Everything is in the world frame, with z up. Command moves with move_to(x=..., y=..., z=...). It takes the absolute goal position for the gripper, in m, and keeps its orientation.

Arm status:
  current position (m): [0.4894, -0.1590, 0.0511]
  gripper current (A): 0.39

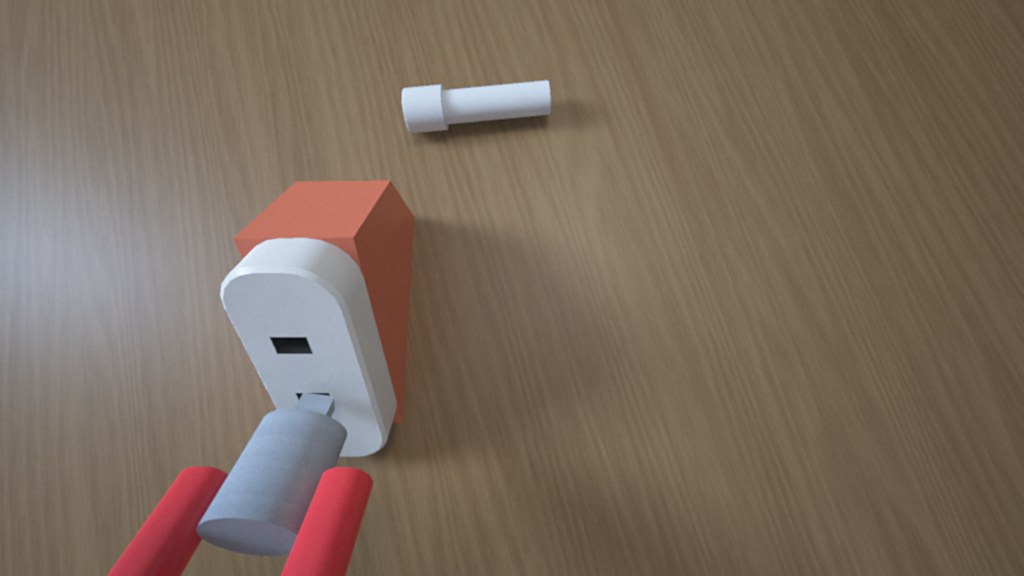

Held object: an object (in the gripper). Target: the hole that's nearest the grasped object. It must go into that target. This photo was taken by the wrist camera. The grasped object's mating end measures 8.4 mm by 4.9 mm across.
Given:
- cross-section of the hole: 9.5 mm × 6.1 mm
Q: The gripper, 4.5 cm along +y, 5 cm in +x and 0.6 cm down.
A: move_to(x=0.5394, y=-0.1140, z=0.0451)
